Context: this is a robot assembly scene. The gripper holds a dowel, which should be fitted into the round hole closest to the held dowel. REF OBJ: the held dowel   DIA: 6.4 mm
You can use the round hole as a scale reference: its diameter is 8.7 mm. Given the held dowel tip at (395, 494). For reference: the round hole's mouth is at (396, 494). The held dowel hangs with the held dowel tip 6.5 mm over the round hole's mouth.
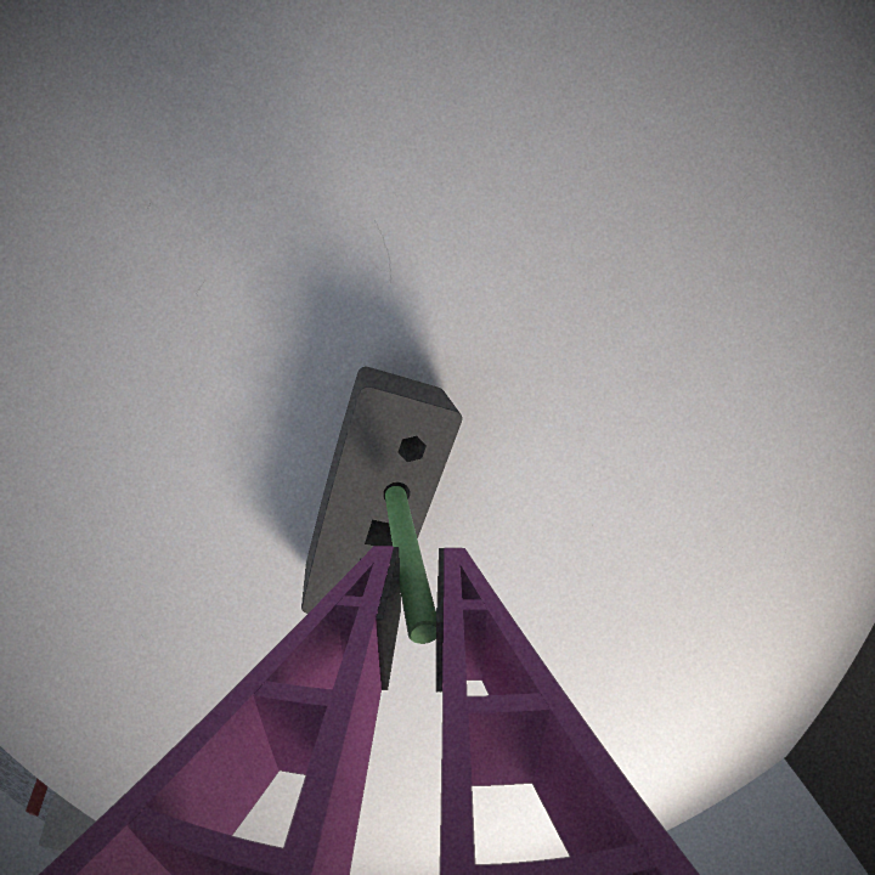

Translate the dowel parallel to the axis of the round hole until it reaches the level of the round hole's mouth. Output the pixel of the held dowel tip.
(393, 485)
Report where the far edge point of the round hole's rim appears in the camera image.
(399, 505)
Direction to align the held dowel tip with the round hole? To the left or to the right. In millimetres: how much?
0 mm
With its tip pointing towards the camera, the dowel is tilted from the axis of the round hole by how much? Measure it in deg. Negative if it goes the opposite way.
-1
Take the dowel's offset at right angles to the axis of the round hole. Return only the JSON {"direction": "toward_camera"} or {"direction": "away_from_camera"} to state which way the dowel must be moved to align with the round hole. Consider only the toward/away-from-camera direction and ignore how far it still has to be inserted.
{"direction": "away_from_camera"}
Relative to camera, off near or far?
Near
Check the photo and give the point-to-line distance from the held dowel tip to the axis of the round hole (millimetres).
3 mm
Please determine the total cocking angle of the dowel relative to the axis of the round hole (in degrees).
1°
